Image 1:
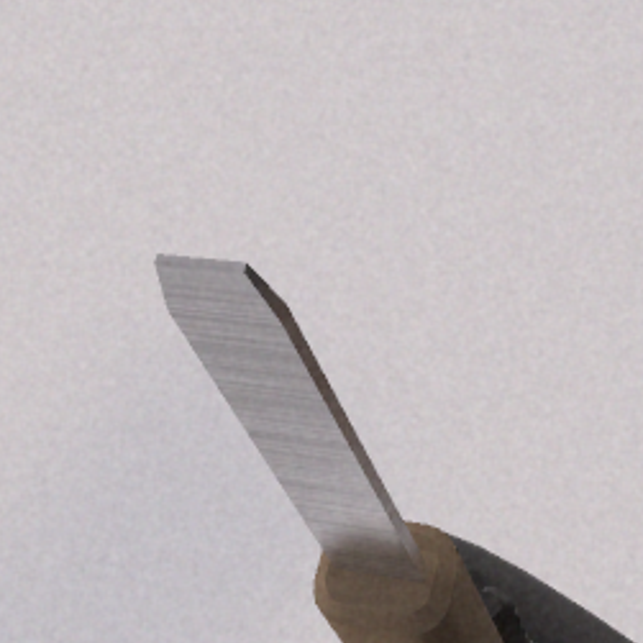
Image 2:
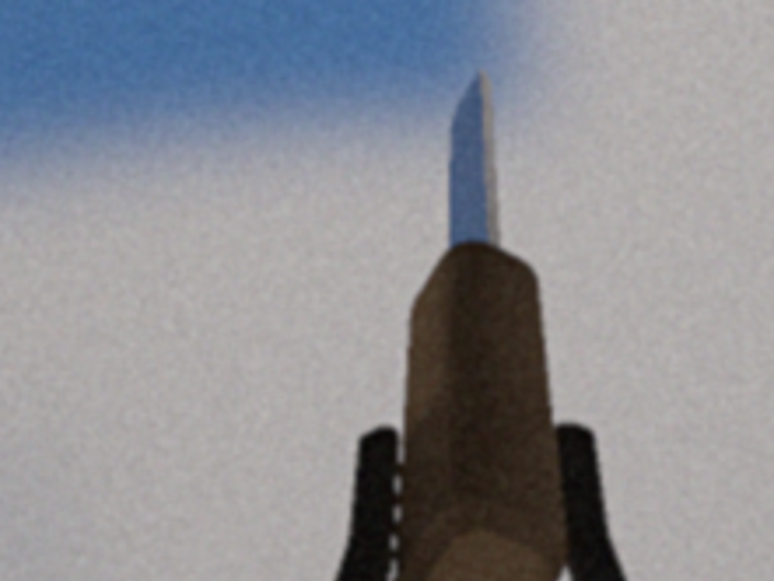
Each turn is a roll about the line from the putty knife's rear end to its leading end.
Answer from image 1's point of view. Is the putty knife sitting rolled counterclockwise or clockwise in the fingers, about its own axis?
counterclockwise
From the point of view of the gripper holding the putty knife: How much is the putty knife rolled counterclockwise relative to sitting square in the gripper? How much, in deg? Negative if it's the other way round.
-30
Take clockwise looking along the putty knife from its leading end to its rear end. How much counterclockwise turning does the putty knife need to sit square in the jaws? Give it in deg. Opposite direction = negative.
-30
